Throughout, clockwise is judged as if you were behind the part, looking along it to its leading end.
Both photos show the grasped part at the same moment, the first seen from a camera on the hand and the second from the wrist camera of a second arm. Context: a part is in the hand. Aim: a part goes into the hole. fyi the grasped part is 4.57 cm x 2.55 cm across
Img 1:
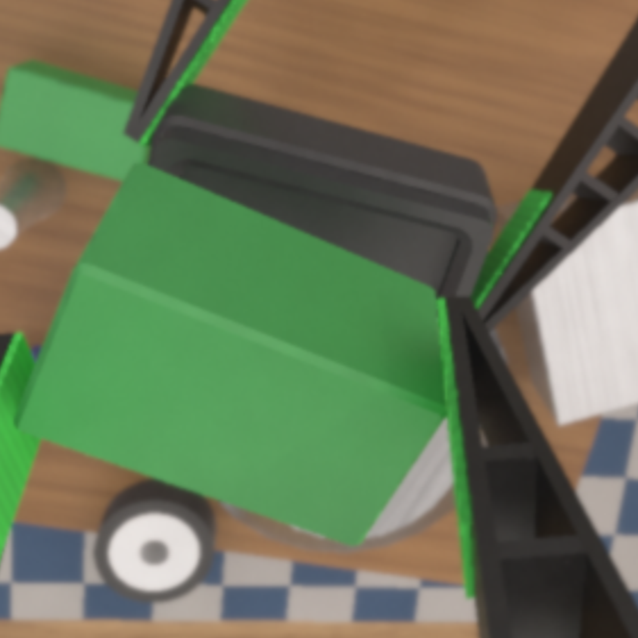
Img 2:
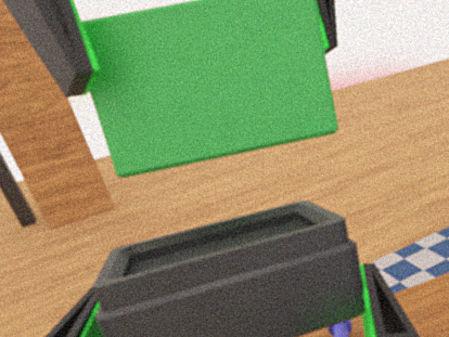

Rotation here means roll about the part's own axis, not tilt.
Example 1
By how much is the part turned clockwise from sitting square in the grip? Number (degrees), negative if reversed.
32
